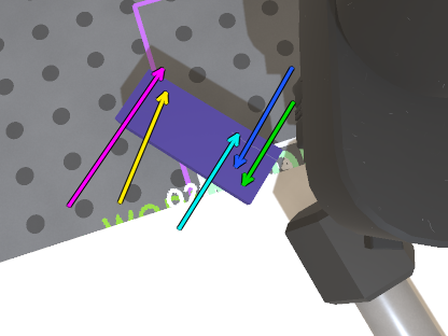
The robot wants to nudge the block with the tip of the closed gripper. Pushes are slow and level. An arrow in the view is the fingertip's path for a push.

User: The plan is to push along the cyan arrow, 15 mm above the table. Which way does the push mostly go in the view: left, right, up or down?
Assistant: up

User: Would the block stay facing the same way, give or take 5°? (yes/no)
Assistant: no
